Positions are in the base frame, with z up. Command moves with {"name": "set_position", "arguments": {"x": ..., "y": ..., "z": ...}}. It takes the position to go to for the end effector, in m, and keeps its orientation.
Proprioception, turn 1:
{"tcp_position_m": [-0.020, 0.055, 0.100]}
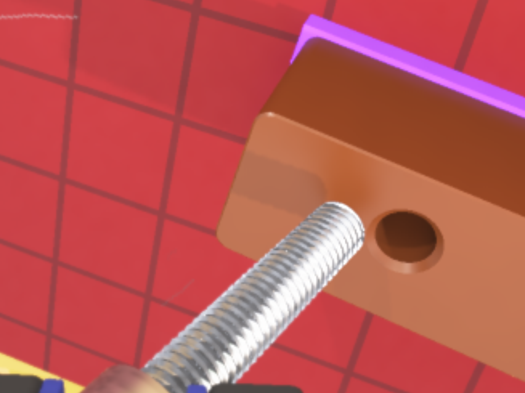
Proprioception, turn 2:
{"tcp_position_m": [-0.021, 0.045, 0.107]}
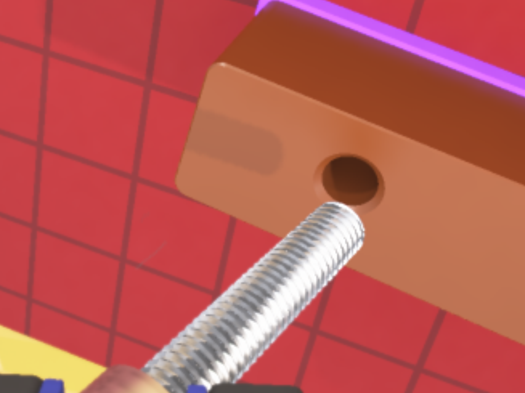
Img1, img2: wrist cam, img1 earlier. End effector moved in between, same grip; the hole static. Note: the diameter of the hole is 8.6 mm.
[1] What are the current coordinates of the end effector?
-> [-0.021, 0.045, 0.107]
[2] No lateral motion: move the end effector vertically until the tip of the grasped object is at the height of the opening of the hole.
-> {"name": "set_position", "arguments": {"x": -0.021, "y": 0.045, "z": 0.096}}
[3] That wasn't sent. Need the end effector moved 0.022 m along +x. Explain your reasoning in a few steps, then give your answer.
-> Now at [-0.021, 0.045, 0.107]
Move by [0.022, 0.000, 0.000]
x: -0.021 + 0.022 = 0.001
y: 0.045 + 0.000 = 0.045
z: 0.107 + 0.000 = 0.107
=> {"name": "set_position", "arguments": {"x": 0.001, "y": 0.045, "z": 0.107}}
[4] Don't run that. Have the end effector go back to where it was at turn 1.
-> {"name": "set_position", "arguments": {"x": -0.020, "y": 0.055, "z": 0.100}}
